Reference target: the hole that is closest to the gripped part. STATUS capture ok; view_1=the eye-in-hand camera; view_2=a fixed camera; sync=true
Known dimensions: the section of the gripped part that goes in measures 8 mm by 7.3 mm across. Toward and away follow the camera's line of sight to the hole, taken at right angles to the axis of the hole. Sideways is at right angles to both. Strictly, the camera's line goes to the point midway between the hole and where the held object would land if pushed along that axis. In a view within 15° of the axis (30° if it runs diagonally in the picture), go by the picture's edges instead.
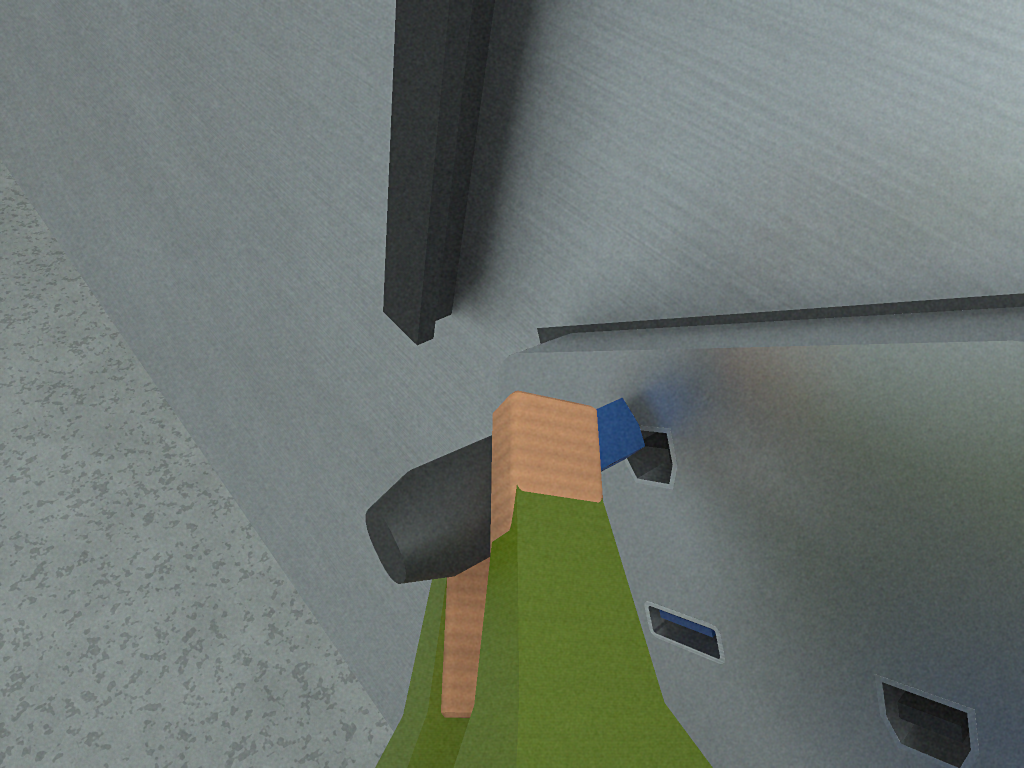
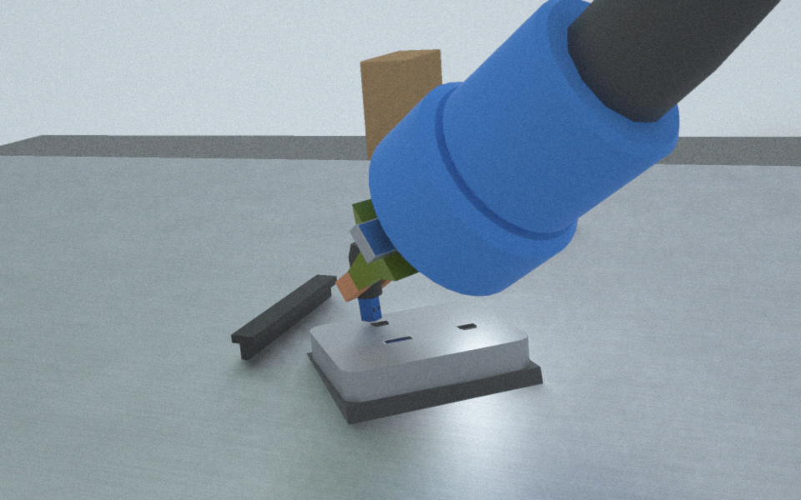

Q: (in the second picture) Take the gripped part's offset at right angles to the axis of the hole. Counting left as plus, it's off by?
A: 3 mm
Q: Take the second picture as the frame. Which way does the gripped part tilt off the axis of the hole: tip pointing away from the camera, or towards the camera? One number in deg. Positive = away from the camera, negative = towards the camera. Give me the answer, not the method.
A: 1
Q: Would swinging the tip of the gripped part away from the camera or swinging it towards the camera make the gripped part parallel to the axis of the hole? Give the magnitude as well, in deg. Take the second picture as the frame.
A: Towards, 1 deg
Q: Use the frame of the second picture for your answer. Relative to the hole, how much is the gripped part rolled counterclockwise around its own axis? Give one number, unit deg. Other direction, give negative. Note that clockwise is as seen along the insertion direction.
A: 30
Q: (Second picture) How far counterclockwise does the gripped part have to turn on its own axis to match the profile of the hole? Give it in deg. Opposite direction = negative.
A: -30
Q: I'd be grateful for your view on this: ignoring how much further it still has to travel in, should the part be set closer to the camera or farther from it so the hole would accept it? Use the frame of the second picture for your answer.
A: closer
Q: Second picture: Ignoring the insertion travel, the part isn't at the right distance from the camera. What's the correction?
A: Bring it closer to the camera.
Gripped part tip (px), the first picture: [622, 430]
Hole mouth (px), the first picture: [648, 456]
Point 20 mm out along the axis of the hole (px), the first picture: [546, 514]
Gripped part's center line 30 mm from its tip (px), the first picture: [445, 516]
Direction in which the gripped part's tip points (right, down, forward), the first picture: [0.79, -0.30, 0.53]
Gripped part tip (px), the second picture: [372, 319]
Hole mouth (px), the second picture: [380, 323]
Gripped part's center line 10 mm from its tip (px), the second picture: [369, 299]
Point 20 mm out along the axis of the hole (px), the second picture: [376, 283]
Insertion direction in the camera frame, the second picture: [0.09, 0.97, 0.21]
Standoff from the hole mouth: 2 mm
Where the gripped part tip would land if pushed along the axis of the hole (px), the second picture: [373, 322]
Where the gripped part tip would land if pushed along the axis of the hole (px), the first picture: [629, 426]
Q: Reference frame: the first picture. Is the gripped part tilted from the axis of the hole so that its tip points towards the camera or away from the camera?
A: Towards
